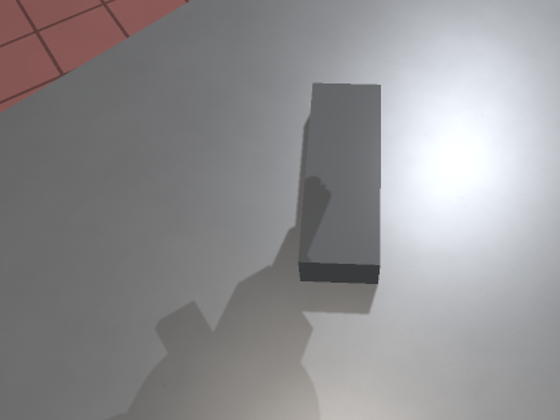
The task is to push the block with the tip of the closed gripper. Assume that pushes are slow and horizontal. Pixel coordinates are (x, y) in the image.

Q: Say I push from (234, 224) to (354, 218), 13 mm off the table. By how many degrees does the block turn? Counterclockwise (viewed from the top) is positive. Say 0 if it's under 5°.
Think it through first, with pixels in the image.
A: In the image, it goes mostly right.
The center of mass is at (343, 176).
The push's line passes below the center of mass.
Pushing right, below the center of mass, turns it counterclockwise.
Answer: 26
